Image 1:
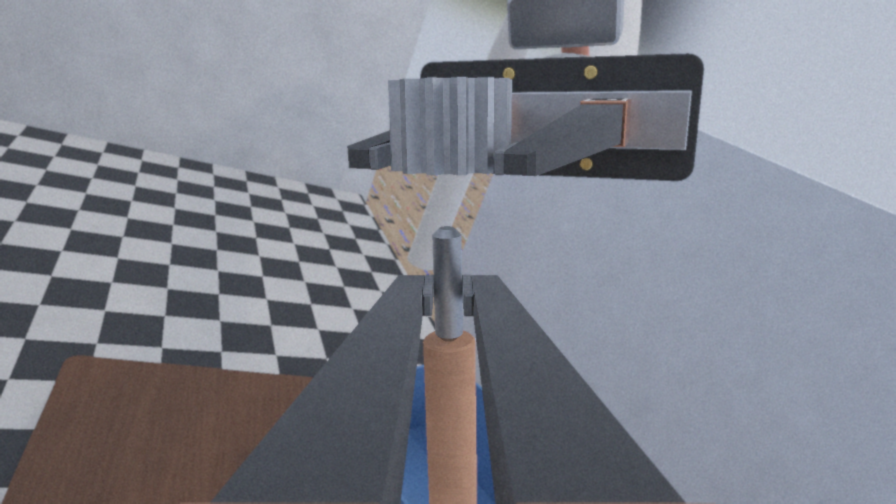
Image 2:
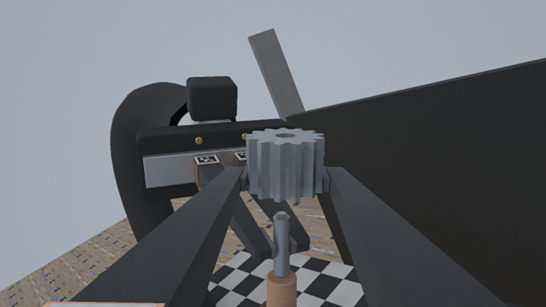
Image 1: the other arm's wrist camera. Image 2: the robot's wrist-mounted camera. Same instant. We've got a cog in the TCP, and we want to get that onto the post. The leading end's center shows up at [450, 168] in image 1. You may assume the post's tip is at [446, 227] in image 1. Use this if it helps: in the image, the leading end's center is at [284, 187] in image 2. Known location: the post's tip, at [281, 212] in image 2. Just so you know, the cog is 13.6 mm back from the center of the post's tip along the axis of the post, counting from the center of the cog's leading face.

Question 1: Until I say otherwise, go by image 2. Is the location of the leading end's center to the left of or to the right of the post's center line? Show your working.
Leading end at [284, 187], post at [281, 212]
Gap along the axis ≈ 13.6 mm
Pushed straight on, it lands at [284, 219]
Its miss has a component of 3.2 px to the right
Scale that way ≈ 2.4 px/mm
Offset = 3.2 / 2.4 = 1.3 mm
Answer: right

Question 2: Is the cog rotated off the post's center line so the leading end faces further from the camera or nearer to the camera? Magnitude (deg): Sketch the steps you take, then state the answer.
If it were straight, the cog would be seen about 72° from end-on
It's seen about 69° from end-on
Its tail end leans 72 - 69 = 3° nearer to the camera, so its leading end points further from the camera
Answer: further, 3°

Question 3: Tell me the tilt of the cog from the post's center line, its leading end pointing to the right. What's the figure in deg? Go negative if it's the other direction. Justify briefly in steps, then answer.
Leading end at [284, 187]
20 mm back along its center line: [285, 138]
If it were straight, that would be at [285, 138]
The difference has a component of 0.3 px to the right
At about 2.6 px/mm, that's 0.3 / 2.6 = 0.1 mm
Its tail end leans asin(0.1 / 20) = 0° that way
Answer: 0

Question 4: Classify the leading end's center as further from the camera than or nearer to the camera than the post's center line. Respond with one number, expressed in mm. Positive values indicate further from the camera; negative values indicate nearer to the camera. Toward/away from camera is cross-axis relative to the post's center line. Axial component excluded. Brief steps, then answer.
Image 2: leading end at [284, 187], post at [281, 212]
Image 1: leading end at [450, 168], post at [446, 227]
Let g be the gap along the axis, d the offset away from image 2's camera, and s the offset to the right in image 2
s ≈ 1.3 mm
In image 2 it looks 9.9 mm out along the axis: 0.92 g + 0.38 d = 9.9
In image 1 it looks 14.9 mm out along the axis: 0.97 g - 0.23 d + 0.09 s = 14.9
Solving: g = 13.6 mm, d = -6.9 mm
Answer: -6.9
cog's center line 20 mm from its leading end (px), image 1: [449, 85]
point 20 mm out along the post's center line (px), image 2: [281, 167]
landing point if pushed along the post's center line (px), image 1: [451, 221]

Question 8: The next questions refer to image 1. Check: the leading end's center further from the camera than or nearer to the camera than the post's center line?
further

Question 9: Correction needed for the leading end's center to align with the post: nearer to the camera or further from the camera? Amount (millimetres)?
nearer, 7.0 mm
